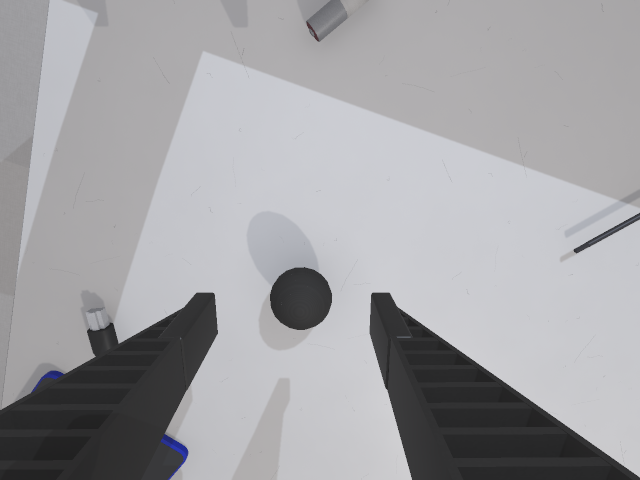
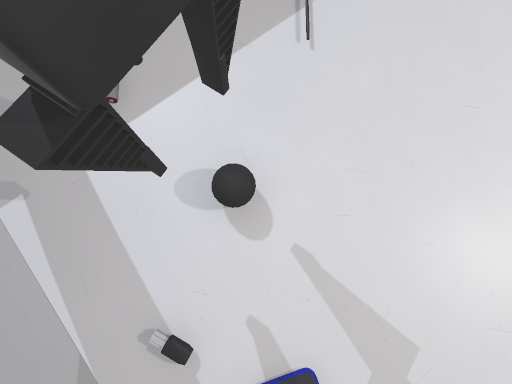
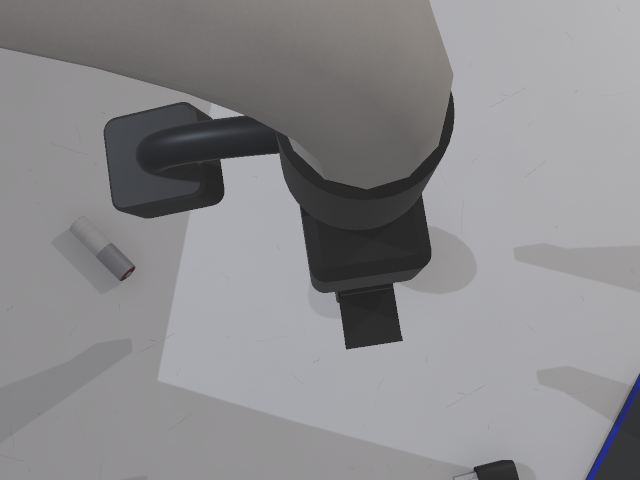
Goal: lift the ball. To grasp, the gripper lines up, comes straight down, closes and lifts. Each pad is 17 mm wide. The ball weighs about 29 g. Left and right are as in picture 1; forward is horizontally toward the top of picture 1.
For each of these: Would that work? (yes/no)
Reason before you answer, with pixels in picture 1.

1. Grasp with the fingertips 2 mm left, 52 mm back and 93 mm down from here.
Open fingertips: [255, 319] and [346, 319]
Their height above the table: 25 mm
Way in: clear.
The fingers overlap it by 19 mm from their tips.
Width at the pads: 41 mm
Once gripped, the pads press on it about 20° from head-on.
Weight: about 29 g
Center of mass: [301, 298], 15 mm horizontally from the middle of where it's gripped
The pads can hold that.
Answer: yes
